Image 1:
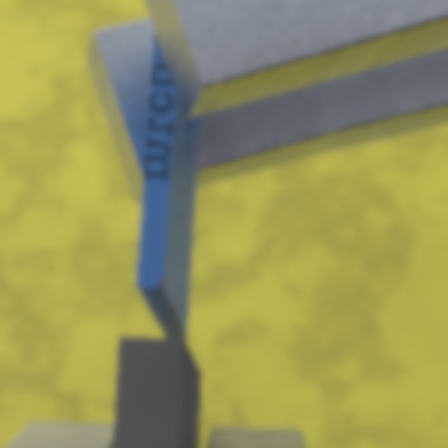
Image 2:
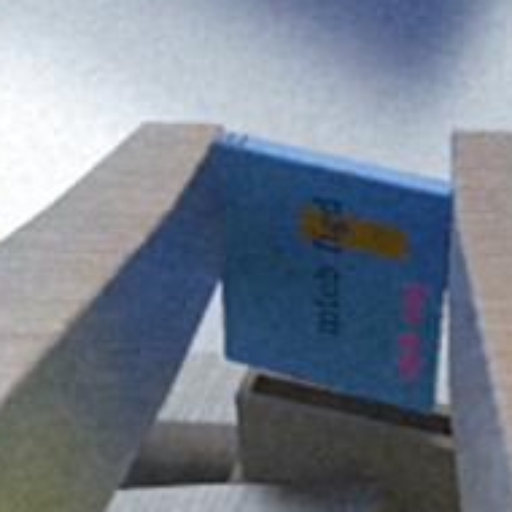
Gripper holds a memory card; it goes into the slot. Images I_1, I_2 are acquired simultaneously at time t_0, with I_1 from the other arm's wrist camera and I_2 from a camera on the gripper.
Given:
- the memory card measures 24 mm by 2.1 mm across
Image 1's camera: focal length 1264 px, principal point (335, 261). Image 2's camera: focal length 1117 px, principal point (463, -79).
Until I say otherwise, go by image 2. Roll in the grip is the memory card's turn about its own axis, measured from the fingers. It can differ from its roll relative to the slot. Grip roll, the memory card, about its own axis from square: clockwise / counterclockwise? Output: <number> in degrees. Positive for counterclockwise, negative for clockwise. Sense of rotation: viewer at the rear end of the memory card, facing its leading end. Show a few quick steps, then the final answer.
Across its leading end, its midline runs from (228, 353) to (434, 407)
Square in the fingers, that would run from (220, 375) to (437, 384)
So it's rolled about 14° clockwise
Answer: -14
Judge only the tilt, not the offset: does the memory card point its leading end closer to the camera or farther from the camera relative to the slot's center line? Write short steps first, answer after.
Leading end at (329, 380)
30 mm back along its center line: (333, 177)
If it were straight, that would be at (323, 171)
The difference has a component of 5.5 px closer to the camera
At about 6.96 px/mm, that's 5.5 / 6.96 = 0.8 mm
Its rear end leans asin(0.8 / 30) = 2° that way, so its leading end points farther from the camera
Answer: Farther
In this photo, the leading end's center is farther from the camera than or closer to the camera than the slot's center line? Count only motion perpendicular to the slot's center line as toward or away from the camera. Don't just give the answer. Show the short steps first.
Image 2: leading end at (329, 380), slot at (356, 405)
Image 1: leading end at (164, 316), slot at (165, 357)
Let g be the gap along the axis, d the offset away from image 2's camera, and s the offset to the right in image 2
s ≈ -2.9 mm
In image 2 it looks 2.7 mm out along the axis: 0.61 g + 0.79 d + 0.01 s = 2.7
In image 1 it looks 3.5 mm out along the axis: 0.99 g + 0.03 d - 0.11 s = 3.5
Solving: g = 3.2 mm, d = 1.0 mm
Answer: Farther
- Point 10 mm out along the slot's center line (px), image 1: (170, 247)
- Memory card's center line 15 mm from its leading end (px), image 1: (175, 153)
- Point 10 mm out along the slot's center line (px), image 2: (355, 343)
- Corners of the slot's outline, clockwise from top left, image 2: (257, 372), (466, 419), (460, 439), (248, 391)
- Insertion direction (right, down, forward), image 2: [-0.04, 0.88, 0.48]
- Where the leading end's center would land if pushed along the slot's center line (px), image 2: (330, 399)
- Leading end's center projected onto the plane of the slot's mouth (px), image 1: (162, 353)
